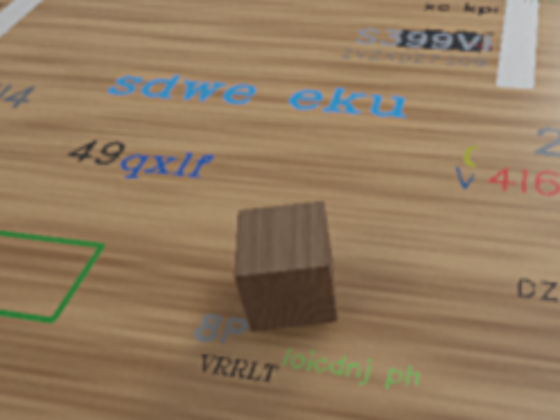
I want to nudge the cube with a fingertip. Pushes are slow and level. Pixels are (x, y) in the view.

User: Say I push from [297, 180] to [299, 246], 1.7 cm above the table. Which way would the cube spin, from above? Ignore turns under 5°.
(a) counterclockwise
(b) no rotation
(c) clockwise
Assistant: c
